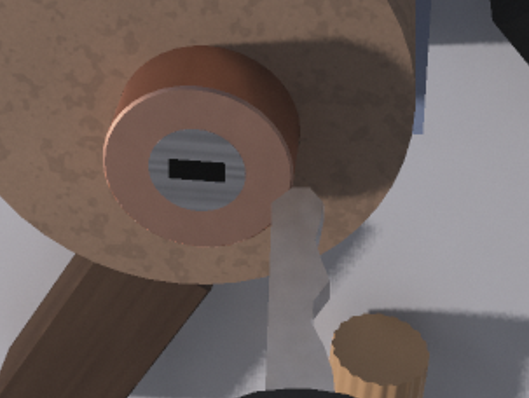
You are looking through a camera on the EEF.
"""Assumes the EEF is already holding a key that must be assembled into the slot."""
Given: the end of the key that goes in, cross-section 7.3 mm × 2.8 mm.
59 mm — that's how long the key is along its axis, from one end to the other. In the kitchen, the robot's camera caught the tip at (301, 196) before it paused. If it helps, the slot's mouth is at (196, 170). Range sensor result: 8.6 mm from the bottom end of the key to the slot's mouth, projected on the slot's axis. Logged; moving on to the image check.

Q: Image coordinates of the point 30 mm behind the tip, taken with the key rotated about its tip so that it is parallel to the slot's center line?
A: (278, 374)
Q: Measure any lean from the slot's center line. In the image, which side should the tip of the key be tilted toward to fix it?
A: Right
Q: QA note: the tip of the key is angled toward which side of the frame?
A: Left
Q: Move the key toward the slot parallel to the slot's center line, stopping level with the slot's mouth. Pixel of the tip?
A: (306, 155)
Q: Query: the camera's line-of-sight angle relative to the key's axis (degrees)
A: 38°
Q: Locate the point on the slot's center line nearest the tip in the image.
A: (186, 211)
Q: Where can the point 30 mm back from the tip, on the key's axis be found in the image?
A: (300, 380)
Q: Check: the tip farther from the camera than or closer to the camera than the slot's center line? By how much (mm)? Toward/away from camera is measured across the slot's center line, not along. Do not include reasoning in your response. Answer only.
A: Closer, 5.9 mm
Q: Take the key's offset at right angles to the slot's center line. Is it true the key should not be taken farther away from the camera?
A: No
